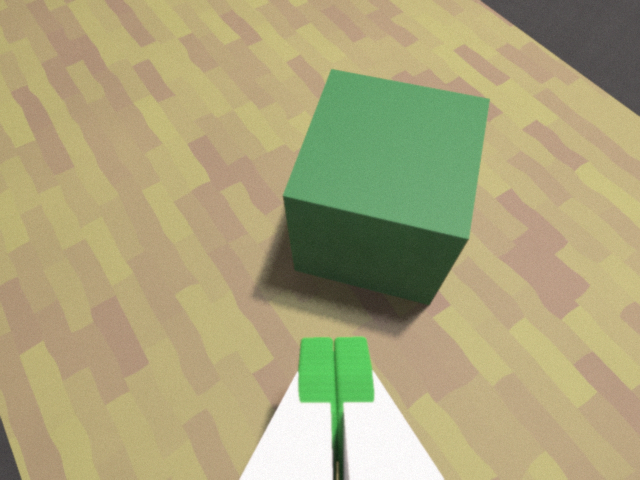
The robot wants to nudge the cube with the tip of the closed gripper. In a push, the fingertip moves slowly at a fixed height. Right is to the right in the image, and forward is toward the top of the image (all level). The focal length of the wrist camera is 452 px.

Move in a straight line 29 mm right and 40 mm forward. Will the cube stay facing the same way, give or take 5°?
No.

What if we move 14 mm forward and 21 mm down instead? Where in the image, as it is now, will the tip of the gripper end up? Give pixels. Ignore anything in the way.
(332, 340)

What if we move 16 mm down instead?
(333, 381)

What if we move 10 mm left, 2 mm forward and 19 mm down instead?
(301, 374)

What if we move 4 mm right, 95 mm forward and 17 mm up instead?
(343, 71)

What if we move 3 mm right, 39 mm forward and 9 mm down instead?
(340, 255)

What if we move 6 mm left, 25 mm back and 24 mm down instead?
(313, 474)
